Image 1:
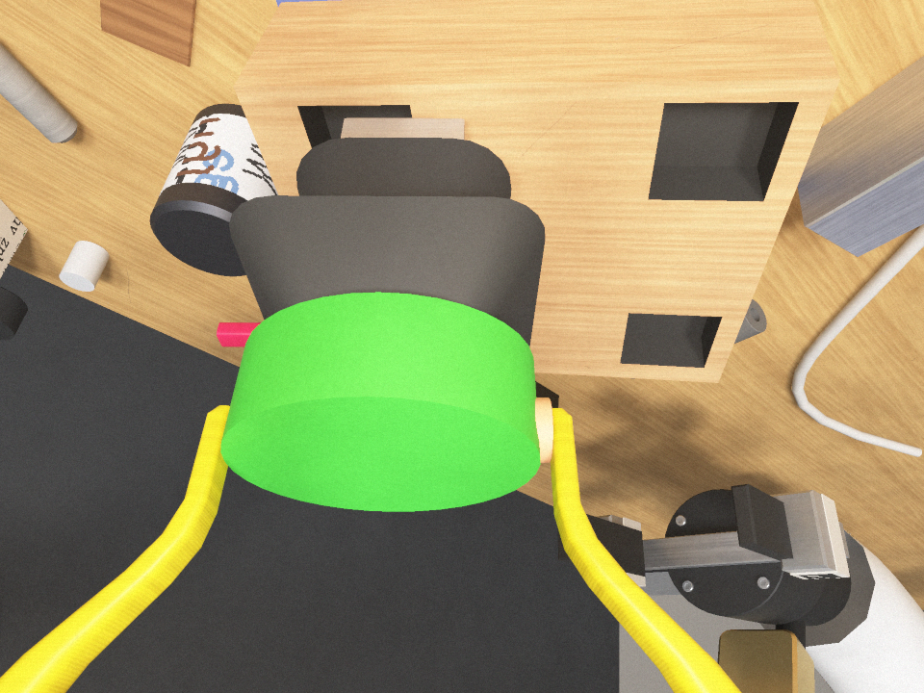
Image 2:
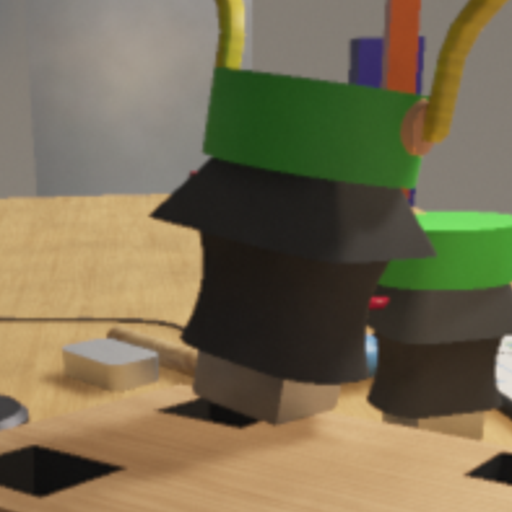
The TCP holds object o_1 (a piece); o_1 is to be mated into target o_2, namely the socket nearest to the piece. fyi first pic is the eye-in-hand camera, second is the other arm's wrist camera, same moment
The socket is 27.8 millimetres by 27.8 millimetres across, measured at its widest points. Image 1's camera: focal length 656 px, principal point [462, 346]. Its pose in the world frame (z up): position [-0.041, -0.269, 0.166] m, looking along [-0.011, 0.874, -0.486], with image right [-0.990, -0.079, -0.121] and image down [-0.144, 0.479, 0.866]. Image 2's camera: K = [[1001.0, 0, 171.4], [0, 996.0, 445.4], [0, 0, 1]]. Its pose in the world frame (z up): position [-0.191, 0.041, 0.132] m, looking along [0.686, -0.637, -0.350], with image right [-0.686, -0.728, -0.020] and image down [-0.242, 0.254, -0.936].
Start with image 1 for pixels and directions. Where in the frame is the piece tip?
[408, 163]
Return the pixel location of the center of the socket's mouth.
[365, 153]
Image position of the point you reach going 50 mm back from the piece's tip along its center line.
[394, 324]
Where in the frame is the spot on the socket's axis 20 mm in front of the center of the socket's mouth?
[347, 207]
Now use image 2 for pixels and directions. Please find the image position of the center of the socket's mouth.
[224, 410]
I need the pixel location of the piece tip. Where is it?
[264, 403]
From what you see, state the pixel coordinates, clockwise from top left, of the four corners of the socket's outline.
[152, 410], [210, 394], [294, 410], [240, 429]
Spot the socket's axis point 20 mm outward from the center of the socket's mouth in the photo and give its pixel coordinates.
[228, 338]
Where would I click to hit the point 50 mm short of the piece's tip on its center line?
[298, 212]
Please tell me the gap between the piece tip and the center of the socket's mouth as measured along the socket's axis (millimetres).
4.2 mm
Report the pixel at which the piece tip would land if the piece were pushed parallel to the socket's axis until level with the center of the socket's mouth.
[263, 418]
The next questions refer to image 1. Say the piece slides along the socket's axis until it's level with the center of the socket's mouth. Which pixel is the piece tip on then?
[411, 152]
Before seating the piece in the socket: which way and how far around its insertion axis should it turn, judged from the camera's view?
counterclockwise 6°
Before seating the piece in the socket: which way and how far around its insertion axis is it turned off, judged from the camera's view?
clockwise 6°
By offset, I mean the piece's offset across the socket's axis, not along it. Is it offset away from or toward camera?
Toward
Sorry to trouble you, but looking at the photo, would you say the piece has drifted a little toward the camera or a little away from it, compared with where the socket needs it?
toward
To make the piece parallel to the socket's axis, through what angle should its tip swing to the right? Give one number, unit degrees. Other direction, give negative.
7
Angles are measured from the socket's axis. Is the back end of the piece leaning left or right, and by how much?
Right, 7°
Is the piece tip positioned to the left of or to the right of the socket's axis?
right
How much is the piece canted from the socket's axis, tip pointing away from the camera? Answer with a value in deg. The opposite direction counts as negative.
3
